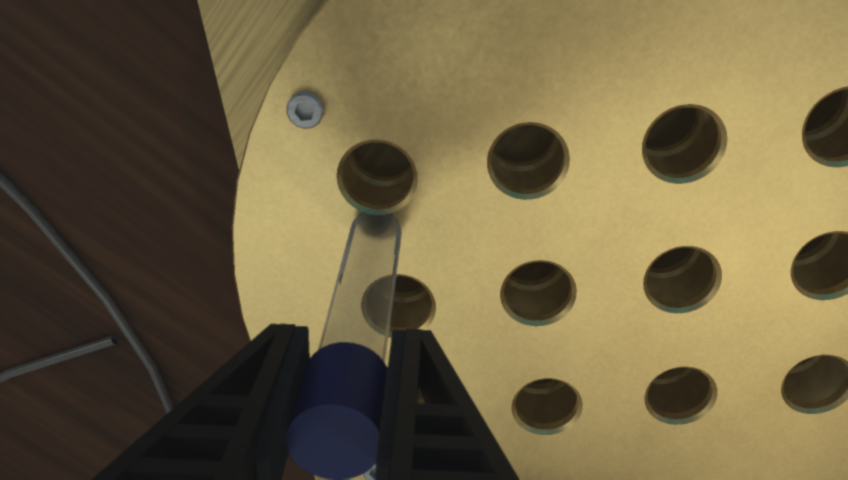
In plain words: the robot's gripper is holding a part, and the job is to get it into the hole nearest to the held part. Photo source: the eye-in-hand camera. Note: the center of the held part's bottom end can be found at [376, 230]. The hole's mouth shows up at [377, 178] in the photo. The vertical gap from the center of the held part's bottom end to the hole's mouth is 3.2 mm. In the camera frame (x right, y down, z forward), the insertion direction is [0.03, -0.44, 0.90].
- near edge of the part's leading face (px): [380, 210]
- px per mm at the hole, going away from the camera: 5.0
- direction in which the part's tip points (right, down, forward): [0.03, -0.44, 0.90]
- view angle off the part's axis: 26°
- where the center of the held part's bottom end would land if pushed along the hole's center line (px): [377, 223]
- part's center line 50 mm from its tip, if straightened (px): [343, 395]

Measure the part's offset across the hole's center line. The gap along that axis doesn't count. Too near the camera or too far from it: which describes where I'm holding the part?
Too far from it.

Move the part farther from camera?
No
